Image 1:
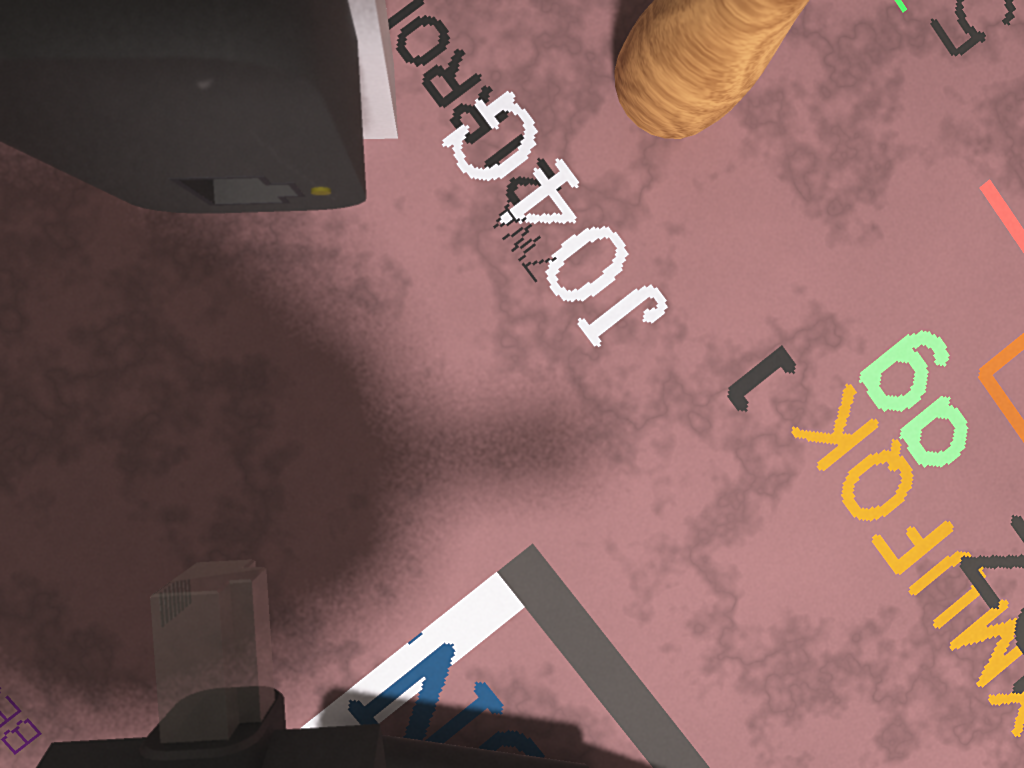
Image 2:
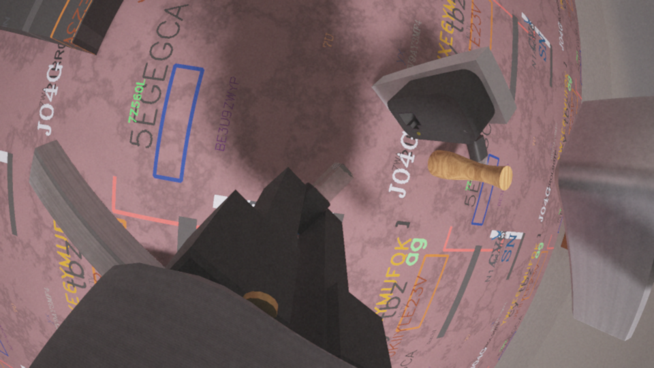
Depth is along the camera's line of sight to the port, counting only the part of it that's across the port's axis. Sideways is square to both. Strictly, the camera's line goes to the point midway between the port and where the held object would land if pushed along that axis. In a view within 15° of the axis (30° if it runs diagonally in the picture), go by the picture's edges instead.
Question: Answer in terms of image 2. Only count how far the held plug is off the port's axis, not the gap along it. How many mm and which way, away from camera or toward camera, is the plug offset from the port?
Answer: 1.5 mm toward the camera.

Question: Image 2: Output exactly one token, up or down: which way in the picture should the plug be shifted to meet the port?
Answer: down

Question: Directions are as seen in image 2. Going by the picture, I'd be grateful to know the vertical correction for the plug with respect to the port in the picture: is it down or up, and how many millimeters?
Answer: Down, 5.4 mm

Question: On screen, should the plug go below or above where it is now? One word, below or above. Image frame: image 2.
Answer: below
